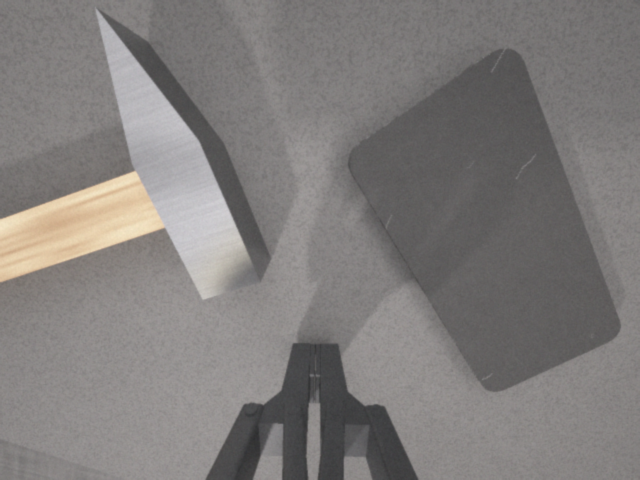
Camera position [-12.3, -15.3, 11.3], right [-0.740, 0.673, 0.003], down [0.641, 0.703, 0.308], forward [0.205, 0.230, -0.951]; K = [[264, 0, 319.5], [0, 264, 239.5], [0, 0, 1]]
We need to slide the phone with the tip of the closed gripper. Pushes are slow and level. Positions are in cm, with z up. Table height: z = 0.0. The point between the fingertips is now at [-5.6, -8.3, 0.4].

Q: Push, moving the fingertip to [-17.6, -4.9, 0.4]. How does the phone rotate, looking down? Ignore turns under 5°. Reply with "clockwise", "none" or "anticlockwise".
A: anticlockwise
